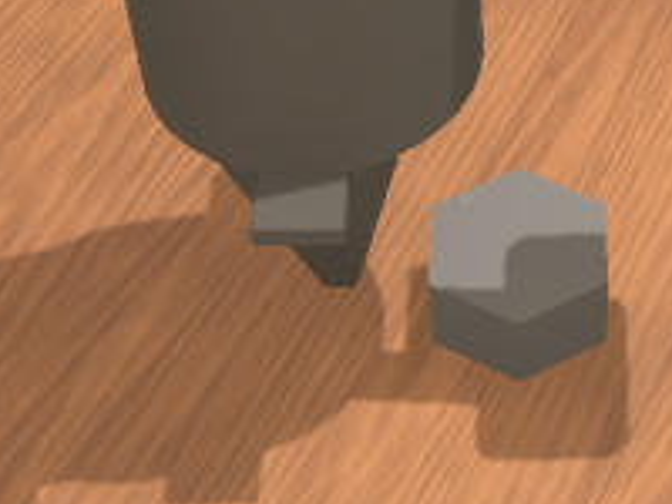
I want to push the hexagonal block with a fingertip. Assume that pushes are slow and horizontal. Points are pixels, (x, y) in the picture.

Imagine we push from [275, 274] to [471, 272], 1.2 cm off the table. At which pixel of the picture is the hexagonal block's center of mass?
[519, 273]

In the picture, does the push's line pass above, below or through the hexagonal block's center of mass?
Through it

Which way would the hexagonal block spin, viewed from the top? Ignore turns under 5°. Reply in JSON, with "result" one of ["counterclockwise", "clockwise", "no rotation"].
{"result": "no rotation"}
